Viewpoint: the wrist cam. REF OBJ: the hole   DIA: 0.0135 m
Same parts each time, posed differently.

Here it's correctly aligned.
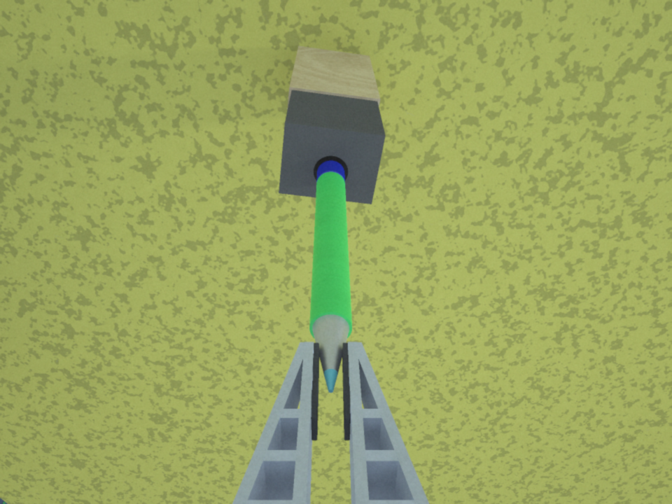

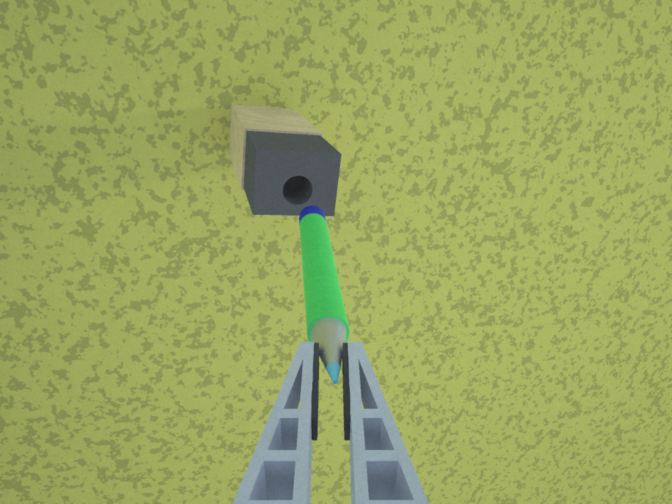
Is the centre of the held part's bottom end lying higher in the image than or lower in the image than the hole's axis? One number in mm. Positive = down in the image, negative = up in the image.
3.3
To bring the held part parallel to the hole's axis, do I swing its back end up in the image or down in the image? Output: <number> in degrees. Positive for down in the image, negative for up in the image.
1.9
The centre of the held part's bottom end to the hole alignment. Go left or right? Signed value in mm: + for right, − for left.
-0.6

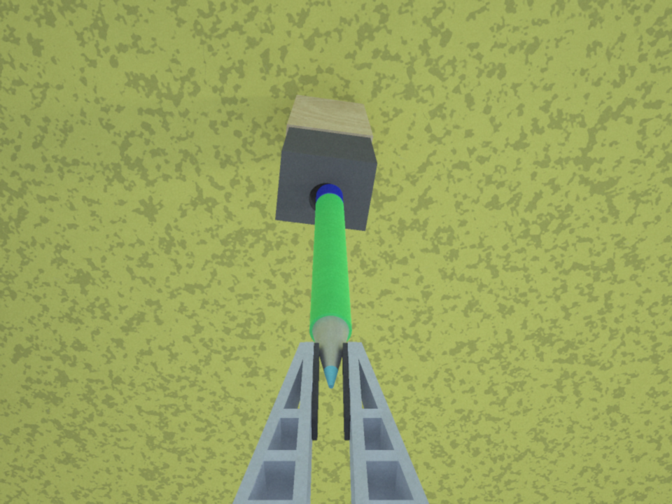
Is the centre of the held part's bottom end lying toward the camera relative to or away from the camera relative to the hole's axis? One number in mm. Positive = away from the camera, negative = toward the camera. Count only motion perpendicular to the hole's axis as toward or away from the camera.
-2.2
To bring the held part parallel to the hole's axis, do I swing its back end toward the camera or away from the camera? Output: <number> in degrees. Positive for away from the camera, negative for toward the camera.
-1.6
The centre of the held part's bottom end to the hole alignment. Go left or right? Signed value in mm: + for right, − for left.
-1.6

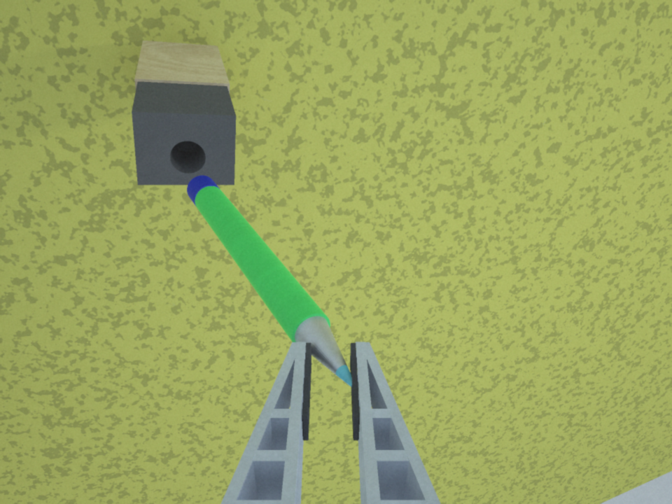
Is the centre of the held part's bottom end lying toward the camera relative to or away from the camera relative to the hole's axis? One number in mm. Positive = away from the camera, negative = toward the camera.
4.4
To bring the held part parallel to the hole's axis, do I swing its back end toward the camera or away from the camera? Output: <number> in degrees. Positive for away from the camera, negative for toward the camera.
1.2
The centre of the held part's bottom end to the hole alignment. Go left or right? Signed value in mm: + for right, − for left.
-3.6

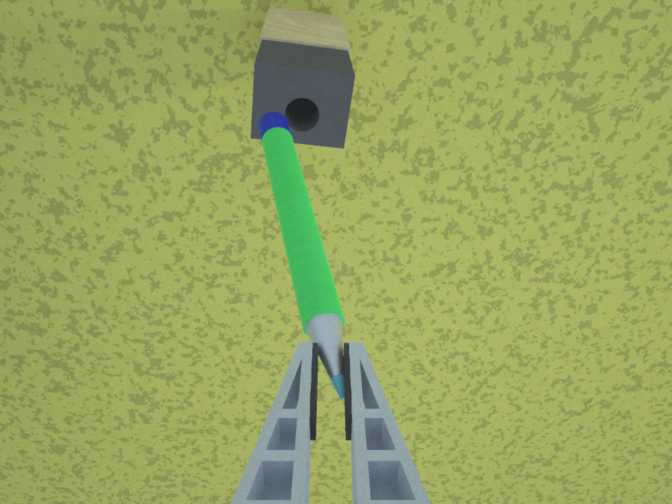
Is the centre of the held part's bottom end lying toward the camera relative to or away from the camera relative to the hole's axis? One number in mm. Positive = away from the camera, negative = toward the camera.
-1.9
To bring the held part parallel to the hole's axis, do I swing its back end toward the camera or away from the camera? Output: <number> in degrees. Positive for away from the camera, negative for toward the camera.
-11.6
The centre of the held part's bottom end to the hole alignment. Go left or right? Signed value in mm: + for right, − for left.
10.7

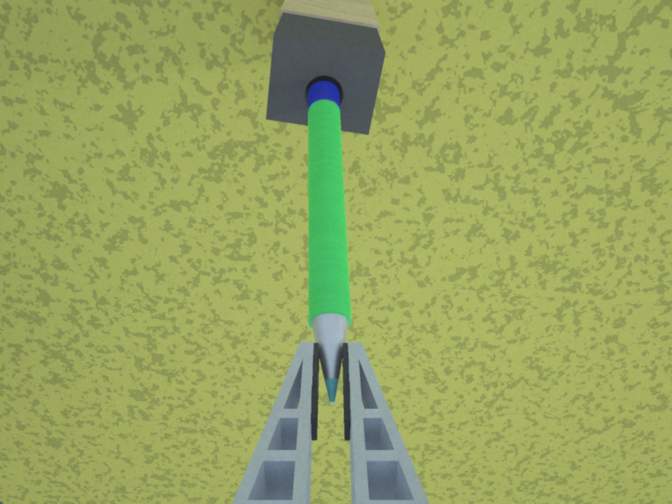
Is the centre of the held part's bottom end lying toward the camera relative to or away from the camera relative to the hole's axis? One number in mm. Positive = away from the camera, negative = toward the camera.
-1.8
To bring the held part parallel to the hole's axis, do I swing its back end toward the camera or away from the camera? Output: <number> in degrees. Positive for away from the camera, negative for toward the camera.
-19.5
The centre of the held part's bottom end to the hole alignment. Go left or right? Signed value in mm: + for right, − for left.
0.3
